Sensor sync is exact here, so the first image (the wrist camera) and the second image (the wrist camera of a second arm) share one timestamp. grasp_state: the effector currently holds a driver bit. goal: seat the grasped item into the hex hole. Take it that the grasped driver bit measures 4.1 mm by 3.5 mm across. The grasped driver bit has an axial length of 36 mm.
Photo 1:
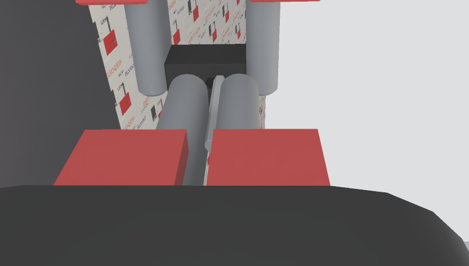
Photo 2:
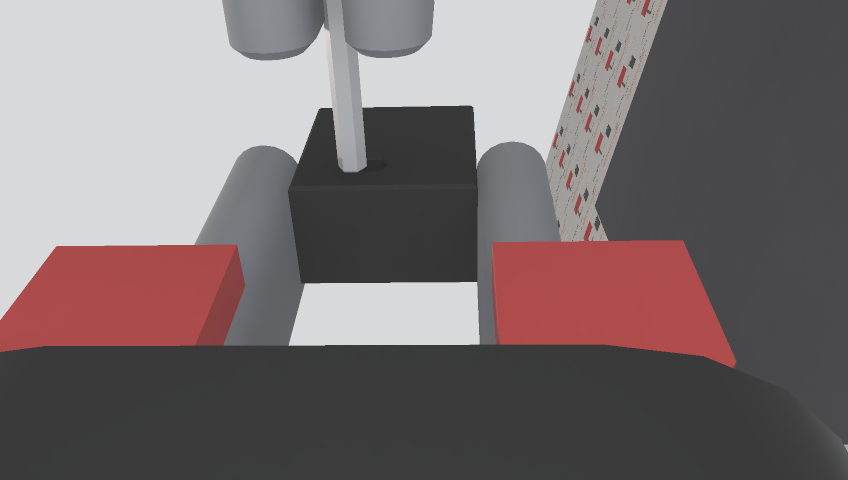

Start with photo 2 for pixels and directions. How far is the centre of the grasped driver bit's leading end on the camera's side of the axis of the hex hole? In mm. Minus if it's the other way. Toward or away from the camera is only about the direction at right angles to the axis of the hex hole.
1.1
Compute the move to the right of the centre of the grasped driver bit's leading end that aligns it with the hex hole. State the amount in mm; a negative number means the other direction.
2.8
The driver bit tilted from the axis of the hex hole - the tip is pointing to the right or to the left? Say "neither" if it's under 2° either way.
neither
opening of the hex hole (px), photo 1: (212, 83)
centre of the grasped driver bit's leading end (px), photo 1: (220, 80)
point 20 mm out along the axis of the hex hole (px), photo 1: (206, 117)
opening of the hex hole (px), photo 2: (372, 164)
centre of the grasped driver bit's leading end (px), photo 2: (352, 167)
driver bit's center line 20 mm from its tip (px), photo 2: (339, 27)
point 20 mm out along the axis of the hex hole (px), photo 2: (361, 25)
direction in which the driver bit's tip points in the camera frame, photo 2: [0.03, 0.84, 0.54]
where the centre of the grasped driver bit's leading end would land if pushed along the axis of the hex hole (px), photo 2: (352, 169)
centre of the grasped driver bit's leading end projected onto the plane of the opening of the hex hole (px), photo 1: (220, 79)
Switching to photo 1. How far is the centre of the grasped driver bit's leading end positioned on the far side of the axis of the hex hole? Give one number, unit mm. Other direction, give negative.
-1.9
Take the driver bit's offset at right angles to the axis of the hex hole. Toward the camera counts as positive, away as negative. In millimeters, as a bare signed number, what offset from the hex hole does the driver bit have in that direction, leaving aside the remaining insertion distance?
1.9
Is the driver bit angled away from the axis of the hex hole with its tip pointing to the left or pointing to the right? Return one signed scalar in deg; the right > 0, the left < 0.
0
